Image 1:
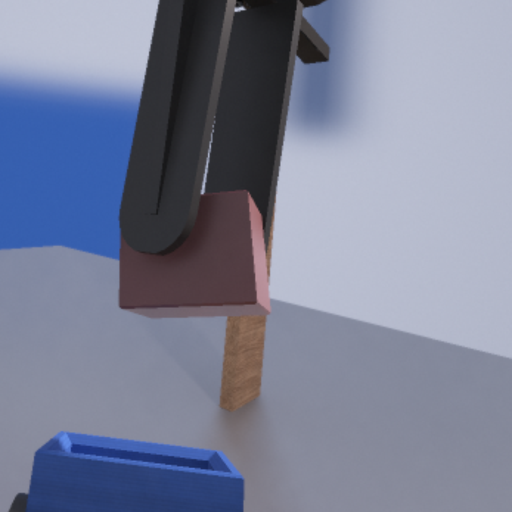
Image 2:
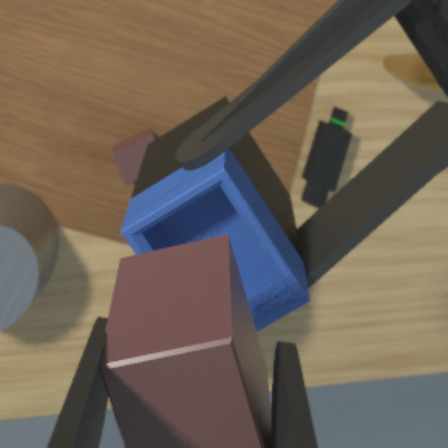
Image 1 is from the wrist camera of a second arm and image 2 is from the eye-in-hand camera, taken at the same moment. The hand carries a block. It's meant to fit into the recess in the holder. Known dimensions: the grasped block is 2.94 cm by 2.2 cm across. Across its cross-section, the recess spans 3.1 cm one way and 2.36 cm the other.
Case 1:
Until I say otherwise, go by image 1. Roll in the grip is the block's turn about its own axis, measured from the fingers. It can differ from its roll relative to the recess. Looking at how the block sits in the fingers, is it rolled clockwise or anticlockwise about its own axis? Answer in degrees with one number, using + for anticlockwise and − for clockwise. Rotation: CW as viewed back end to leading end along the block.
19.4
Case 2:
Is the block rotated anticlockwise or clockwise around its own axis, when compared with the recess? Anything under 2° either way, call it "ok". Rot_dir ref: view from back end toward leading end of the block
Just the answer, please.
clockwise
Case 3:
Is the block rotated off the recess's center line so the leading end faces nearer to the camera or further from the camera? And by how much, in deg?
1.4° nearer
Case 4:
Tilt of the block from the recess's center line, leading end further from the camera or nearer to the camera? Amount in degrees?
1.4° nearer
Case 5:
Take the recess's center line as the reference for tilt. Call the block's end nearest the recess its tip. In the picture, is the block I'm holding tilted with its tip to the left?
No
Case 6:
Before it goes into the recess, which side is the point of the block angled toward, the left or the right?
It's angled toward the right.
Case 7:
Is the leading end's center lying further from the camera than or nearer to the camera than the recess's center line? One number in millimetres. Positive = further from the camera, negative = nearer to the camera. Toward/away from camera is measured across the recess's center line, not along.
-2.3
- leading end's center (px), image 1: (198, 312)
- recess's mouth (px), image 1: (139, 450)
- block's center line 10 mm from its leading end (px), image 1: (196, 266)
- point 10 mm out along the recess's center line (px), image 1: (144, 396)
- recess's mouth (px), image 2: (214, 266)
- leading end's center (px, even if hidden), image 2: (194, 310)
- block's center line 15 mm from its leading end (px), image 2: (191, 382)
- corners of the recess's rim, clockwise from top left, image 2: (140, 237), (219, 189), (289, 296), (208, 343)
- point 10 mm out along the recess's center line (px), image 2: (213, 295)
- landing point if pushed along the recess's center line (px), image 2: (201, 226)
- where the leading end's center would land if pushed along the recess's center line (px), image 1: (189, 458)
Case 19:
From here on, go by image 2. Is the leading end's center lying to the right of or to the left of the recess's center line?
left
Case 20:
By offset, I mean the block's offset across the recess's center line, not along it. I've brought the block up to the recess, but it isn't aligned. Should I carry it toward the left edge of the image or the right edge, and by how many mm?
The right edge, 3.9 mm
